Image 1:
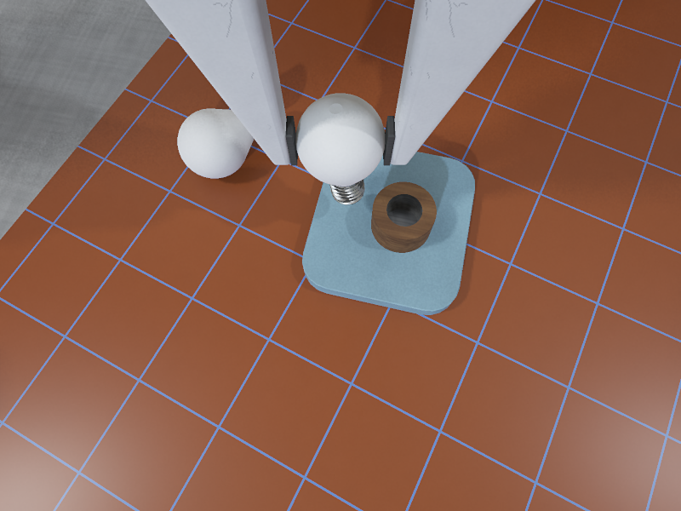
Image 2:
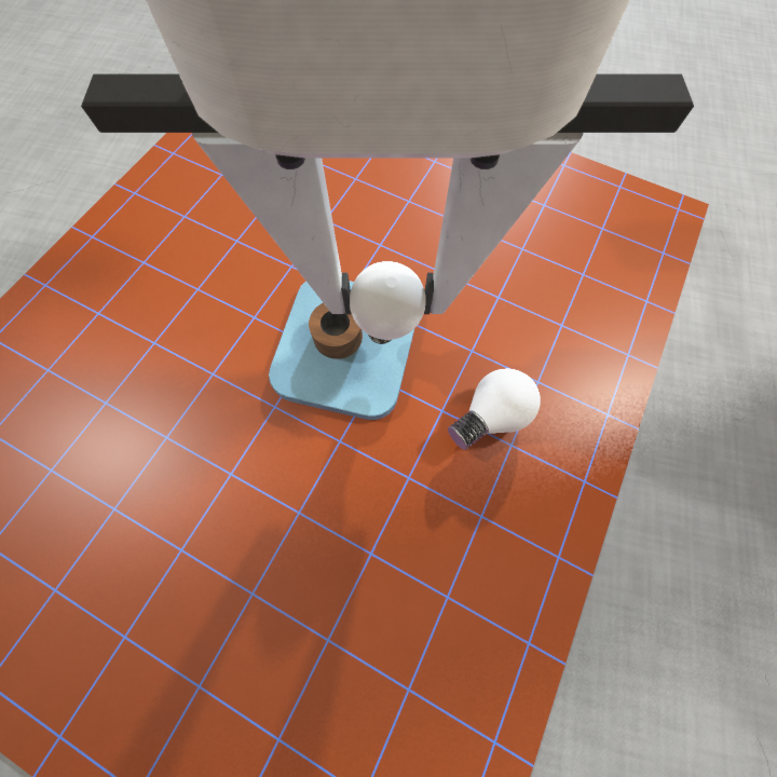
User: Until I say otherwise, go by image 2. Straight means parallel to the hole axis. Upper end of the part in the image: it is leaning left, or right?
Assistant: right
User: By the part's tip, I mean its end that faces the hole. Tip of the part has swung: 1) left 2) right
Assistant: 1
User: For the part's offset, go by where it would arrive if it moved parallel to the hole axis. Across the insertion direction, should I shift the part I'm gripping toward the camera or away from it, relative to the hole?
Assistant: I should shift it away from the camera.
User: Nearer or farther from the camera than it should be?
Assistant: nearer
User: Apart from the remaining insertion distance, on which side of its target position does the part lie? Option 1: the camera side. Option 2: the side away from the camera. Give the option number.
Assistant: 1
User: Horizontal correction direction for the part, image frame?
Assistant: left
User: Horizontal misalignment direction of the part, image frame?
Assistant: right
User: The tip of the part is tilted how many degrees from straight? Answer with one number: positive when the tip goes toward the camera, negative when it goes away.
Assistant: -6°
